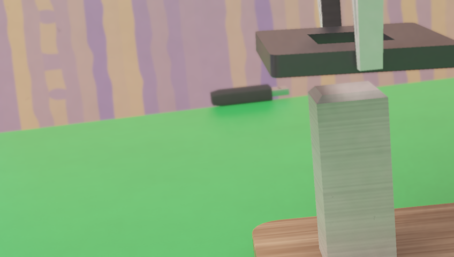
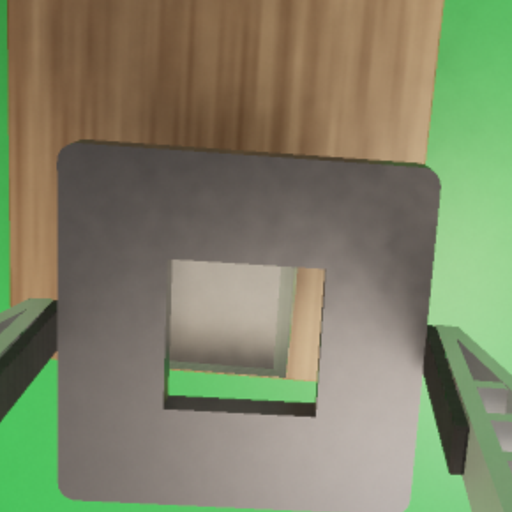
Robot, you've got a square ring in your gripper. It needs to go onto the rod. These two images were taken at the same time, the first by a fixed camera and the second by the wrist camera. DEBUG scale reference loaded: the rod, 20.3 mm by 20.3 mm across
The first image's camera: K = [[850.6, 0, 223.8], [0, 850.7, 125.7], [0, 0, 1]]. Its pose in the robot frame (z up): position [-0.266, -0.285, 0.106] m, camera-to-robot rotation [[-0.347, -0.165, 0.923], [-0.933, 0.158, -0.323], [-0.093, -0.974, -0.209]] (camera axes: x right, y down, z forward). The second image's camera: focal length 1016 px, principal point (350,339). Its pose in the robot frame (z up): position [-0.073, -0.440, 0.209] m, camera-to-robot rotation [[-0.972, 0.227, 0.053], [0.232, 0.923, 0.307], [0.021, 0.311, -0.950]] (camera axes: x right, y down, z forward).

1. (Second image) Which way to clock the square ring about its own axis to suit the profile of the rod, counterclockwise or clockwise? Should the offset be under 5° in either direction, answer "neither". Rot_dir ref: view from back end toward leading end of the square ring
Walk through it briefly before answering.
Across its leading end, its midline runs from (67,318) to (419,338)
Matched to the rod, that would run from (67,315) to (419,341)
So it's rolled about 1° counterclockwise
Answer: neither
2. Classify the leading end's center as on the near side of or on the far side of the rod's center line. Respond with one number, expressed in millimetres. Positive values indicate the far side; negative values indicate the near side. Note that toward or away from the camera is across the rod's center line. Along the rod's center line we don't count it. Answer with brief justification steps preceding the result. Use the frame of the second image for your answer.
The second image: leading end at (245,328), rod at (223,314)
The first image: leading end at (349,58), rod at (345,87)
Let g be the gap along the axis, d the offset away from the second image's camera, and s the offset to the right in the second image
s ≈ 3.7 mm
In the second image it looks 0.9 mm out along the axis: 0.3 g + 0.95 d - 0.04 s = 0.9
In the first image it looks 8.4 mm out along the axis: 0.98 g + 0.01 d - 0.18 s = 8.4
Solving: g = 9.3 mm, d = -1.8 mm
Answer: -1.8
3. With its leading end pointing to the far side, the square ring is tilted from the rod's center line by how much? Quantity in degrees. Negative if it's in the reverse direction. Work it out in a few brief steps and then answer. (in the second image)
Leading end at (245,328)
10 mm back along its center line: (242,348)
If it were straight, that would be at (239,351)
The difference has a component of 3.3 px to the near side
At about 7.12 px/mm, that's 3.3 / 7.12 = 0.5 mm
Its back end leans asin(0.5 / 10) = 3° that way, so its leading end points to the far side
Answer: 3
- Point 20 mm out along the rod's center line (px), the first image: (341,19)
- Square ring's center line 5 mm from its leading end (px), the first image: (349,40)
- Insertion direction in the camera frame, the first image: [0.09, 0.97, 0.21]
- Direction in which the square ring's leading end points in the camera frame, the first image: [0.05, 0.97, 0.23]
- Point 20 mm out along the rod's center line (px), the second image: (208,357)
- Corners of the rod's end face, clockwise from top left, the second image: (171,257), (280,266), (273,369), (166,360)
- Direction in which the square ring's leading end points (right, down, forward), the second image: [-0.05, -0.27, 0.96]
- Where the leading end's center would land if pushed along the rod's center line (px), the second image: (250,310)
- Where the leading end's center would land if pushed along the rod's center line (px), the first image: (351,89)
